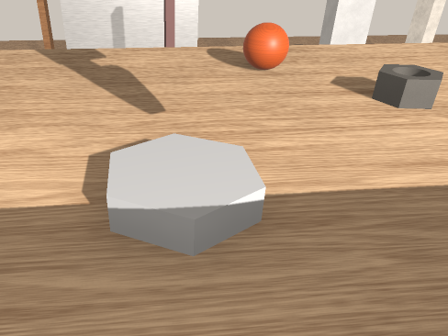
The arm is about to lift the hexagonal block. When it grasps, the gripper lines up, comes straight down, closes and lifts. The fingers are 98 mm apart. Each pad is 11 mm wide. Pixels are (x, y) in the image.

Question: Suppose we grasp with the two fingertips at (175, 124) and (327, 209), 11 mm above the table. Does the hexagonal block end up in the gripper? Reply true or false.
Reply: false
